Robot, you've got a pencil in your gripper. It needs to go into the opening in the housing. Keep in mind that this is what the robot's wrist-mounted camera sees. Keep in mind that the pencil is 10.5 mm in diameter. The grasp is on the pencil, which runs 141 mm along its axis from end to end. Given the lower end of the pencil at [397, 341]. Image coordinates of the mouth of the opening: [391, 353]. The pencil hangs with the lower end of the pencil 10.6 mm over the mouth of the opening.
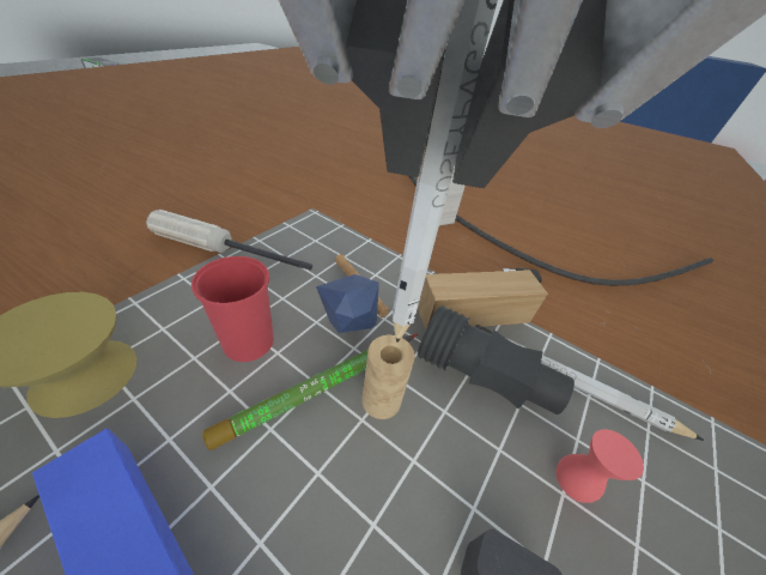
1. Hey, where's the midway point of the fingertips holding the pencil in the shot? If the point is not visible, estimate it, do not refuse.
[441, 145]
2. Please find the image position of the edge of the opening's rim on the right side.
[402, 356]
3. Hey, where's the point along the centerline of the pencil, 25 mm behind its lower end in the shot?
[405, 305]
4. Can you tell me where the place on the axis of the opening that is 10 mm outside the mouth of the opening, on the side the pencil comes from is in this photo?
[394, 341]
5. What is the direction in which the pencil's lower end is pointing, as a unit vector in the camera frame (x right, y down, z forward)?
[-0.11, 0.73, 0.68]
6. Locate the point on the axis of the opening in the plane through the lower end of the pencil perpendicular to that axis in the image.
[394, 340]
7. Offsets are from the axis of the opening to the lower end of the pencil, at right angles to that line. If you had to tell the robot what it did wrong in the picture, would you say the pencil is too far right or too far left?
I'd say it's too far right.
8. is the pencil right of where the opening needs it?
yes
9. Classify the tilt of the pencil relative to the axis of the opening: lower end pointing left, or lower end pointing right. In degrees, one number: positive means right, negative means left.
0
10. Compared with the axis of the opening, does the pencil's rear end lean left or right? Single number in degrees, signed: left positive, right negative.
0
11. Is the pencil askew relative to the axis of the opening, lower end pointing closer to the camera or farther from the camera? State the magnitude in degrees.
0°
